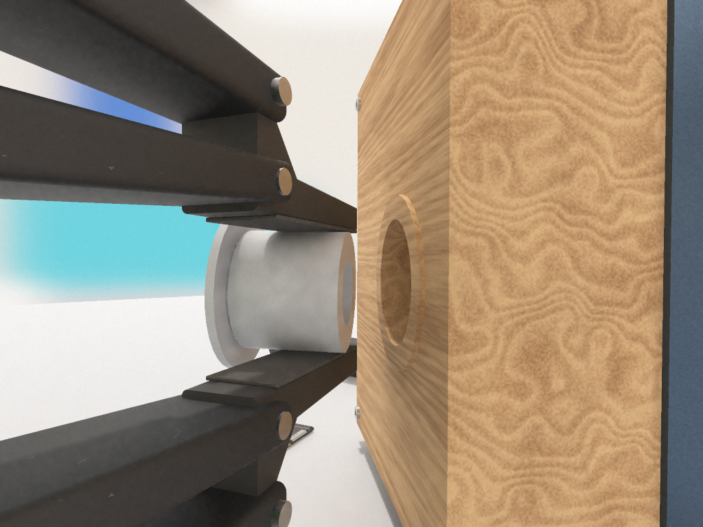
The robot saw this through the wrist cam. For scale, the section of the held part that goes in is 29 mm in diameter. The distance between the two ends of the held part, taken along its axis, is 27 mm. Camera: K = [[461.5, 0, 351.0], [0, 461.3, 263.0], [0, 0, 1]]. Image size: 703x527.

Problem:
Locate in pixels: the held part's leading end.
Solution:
(347, 292)
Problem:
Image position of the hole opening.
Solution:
(393, 282)
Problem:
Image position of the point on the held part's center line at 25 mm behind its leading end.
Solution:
(248, 288)
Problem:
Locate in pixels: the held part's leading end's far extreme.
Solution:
(355, 292)
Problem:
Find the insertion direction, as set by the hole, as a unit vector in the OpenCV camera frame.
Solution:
[0.99, 0.00, 0.15]
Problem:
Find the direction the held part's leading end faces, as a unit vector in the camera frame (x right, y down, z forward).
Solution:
[0.99, 0.02, -0.14]
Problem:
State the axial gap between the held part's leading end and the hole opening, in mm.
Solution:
10.9 mm
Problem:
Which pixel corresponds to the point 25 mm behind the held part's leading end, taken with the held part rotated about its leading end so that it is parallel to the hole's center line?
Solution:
(241, 292)
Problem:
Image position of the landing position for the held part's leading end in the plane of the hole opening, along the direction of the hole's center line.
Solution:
(391, 291)
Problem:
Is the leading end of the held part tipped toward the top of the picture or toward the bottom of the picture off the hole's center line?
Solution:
down
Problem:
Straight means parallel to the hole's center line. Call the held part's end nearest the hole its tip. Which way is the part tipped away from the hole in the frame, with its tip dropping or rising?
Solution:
dropping
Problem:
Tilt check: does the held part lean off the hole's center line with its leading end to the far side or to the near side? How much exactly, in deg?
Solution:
near side, 17°
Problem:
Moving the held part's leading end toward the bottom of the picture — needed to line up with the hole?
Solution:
no
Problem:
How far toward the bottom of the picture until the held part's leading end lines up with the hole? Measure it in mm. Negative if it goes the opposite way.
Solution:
-2.3
